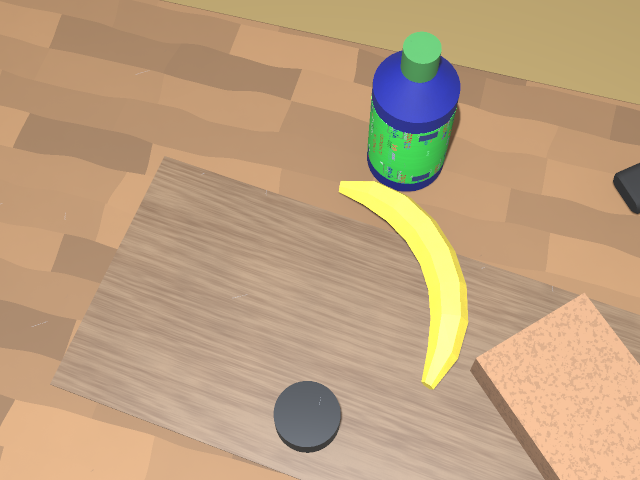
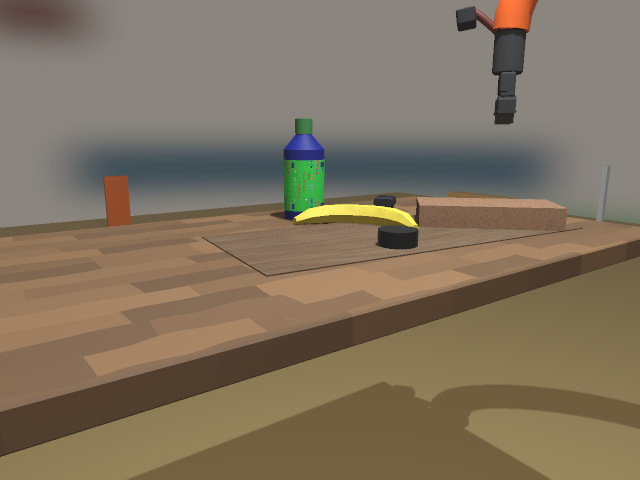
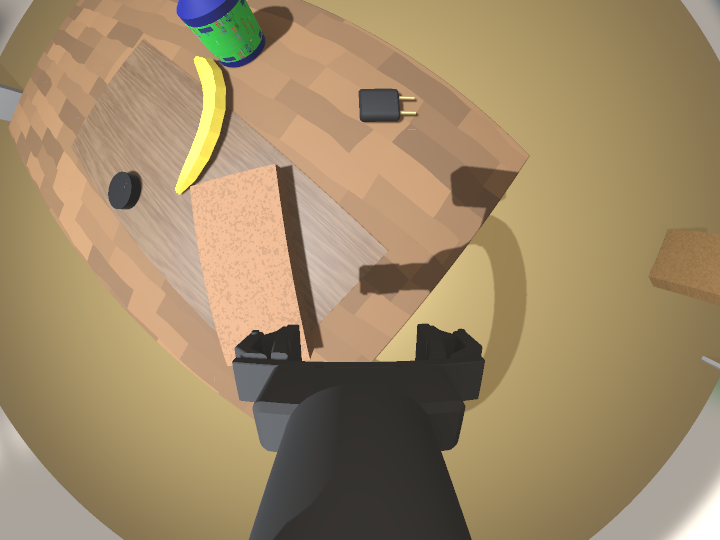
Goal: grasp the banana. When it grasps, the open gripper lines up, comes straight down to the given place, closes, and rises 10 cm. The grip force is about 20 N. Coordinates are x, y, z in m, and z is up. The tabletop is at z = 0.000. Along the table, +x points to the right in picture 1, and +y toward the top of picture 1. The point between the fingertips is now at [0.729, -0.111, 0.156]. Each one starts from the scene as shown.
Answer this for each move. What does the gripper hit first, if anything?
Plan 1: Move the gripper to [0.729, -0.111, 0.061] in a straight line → Nothing
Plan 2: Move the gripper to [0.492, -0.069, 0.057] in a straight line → Nothing
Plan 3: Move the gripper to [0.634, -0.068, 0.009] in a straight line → The box
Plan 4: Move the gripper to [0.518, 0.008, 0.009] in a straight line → The banana
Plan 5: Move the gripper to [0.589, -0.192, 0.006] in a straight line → The box
